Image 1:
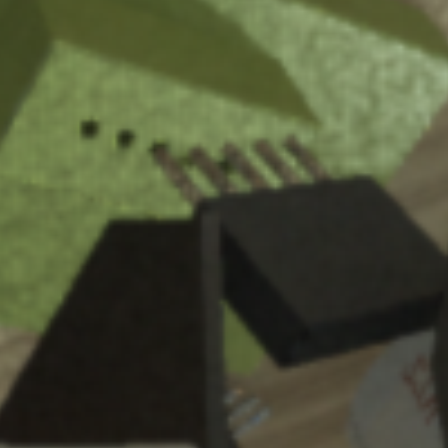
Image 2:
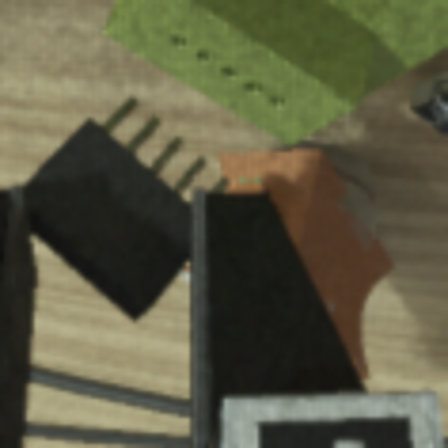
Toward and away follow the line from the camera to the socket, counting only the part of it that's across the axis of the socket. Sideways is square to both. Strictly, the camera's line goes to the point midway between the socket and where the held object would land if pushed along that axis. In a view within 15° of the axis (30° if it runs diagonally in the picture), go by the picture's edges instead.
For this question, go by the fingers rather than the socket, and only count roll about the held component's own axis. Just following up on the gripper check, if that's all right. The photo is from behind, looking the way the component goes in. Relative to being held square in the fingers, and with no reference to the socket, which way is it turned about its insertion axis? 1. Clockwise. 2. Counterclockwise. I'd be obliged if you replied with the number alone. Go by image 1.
1
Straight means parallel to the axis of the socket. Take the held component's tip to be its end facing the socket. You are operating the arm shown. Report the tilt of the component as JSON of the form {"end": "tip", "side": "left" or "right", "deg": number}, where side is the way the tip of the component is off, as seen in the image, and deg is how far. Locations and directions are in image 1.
{"end": "tip", "side": "left", "deg": 11}
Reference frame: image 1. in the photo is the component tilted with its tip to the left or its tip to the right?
left
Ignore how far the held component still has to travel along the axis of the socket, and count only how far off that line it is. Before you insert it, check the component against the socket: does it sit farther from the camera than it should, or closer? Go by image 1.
Closer
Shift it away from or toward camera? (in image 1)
Away
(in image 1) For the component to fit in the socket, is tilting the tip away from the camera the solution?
Yes
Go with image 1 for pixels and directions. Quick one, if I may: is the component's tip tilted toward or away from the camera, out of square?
Toward
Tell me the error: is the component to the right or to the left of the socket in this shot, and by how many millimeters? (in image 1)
To the right, 5.2 millimeters
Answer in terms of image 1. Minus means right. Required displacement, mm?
5.2 mm
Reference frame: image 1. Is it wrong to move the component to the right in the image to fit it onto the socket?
Yes
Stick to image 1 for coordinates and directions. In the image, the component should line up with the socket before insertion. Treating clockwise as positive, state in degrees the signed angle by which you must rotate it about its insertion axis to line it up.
+9°
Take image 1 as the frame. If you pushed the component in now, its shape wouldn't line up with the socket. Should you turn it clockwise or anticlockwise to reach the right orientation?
Turn it clockwise.
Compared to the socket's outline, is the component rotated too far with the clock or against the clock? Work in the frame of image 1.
against
